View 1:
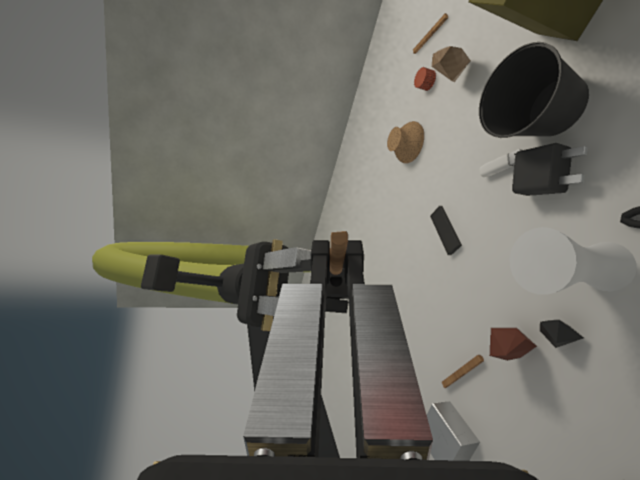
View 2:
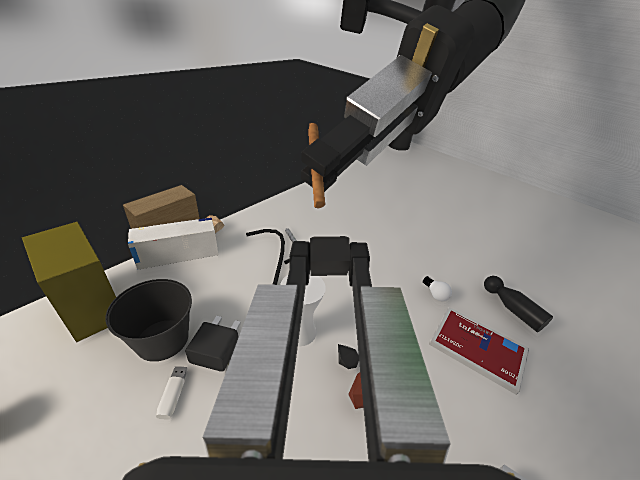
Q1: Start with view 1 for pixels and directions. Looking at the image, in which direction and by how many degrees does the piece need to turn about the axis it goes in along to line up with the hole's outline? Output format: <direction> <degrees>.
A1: clockwise 9

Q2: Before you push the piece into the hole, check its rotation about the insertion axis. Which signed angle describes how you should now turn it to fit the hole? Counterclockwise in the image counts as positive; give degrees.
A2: -9°

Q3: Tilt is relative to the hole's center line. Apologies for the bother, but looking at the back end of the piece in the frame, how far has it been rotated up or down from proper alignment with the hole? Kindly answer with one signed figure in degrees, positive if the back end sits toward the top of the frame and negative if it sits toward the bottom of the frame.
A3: +2°

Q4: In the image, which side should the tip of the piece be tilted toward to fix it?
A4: Right

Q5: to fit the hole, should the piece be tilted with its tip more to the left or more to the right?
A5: right

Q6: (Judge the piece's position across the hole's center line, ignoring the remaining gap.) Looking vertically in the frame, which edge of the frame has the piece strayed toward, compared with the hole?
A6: The top edge
